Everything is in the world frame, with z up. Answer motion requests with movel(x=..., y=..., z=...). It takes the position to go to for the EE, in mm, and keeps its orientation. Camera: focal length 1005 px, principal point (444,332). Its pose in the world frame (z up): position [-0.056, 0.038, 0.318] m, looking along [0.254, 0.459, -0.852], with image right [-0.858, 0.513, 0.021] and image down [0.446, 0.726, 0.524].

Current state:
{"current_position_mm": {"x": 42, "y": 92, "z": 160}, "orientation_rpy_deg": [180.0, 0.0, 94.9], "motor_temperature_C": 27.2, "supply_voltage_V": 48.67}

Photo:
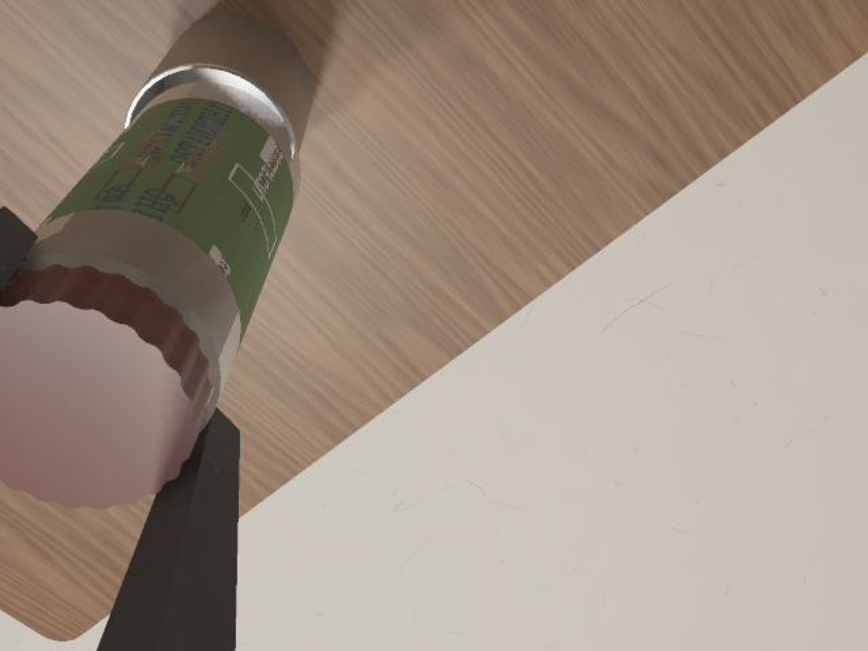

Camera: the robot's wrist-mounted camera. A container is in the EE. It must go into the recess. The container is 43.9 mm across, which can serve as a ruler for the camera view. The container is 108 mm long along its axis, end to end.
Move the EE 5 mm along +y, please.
movel(x=42, y=97, z=160)
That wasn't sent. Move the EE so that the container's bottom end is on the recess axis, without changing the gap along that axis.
movel(x=50, y=93, z=160)
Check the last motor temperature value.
27.2 C
